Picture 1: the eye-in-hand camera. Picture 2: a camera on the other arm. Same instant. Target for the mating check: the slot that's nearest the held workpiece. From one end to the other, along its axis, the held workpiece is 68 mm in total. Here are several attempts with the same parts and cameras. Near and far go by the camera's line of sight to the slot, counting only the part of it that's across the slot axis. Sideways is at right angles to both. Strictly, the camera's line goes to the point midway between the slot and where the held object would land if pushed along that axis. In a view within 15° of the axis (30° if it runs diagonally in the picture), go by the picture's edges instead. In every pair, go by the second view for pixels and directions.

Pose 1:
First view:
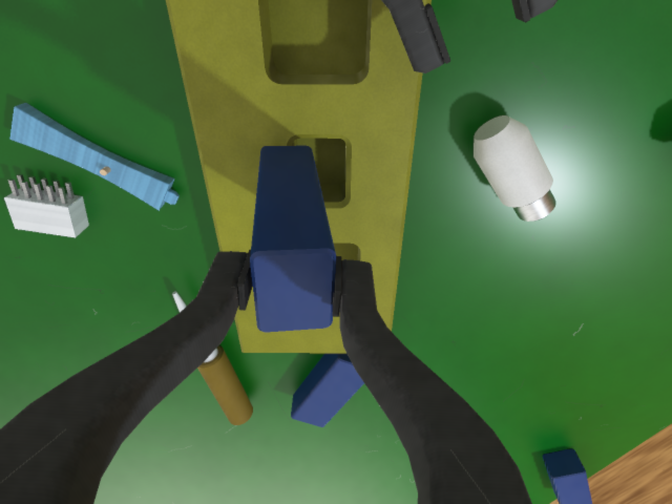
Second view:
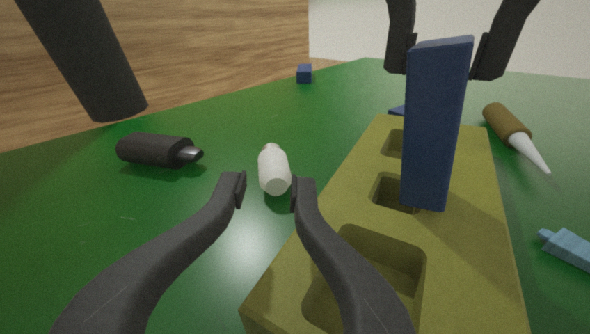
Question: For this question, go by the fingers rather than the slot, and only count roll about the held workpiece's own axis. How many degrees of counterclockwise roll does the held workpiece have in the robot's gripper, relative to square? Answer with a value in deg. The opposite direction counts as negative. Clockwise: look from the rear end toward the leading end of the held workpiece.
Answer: 2
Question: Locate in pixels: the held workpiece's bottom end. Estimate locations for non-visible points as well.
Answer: (424, 194)

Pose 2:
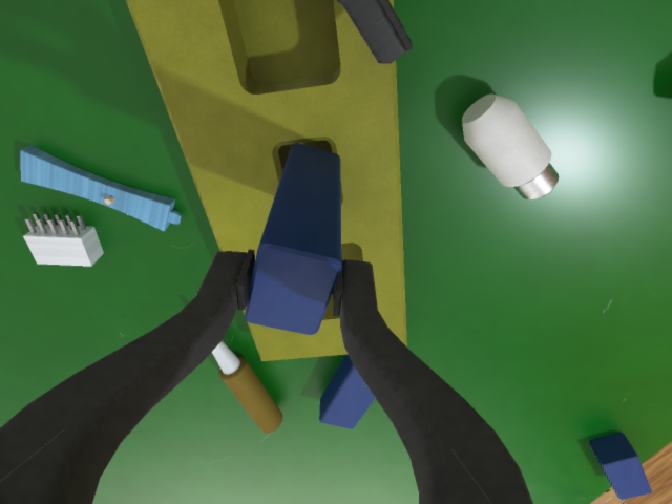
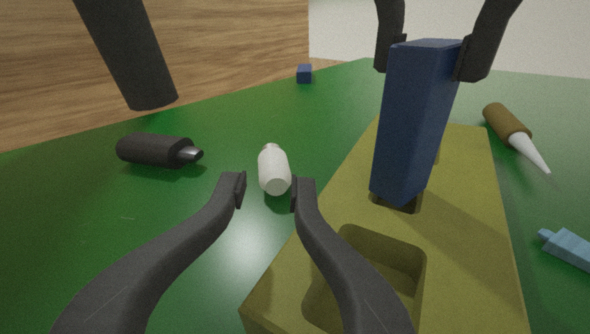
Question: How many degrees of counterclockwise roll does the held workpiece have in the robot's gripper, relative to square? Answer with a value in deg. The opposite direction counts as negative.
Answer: -11
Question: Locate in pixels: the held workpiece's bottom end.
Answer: (396, 188)
